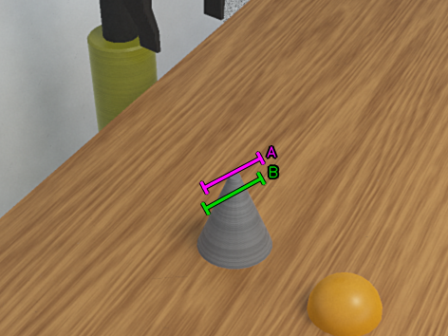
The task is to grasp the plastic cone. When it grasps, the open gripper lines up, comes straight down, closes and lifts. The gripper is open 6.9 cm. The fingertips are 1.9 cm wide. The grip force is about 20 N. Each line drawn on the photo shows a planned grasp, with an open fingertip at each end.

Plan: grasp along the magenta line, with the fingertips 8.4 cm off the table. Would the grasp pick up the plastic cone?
No.
